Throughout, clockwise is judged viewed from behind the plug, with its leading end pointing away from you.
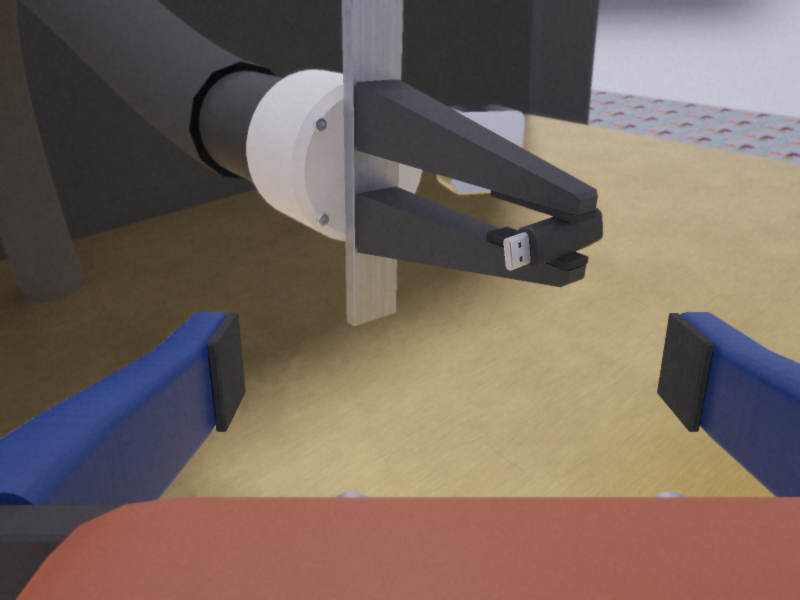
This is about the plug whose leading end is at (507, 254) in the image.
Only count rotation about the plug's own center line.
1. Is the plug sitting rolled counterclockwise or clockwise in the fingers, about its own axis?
Clockwise
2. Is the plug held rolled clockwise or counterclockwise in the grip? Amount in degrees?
Clockwise, 12°
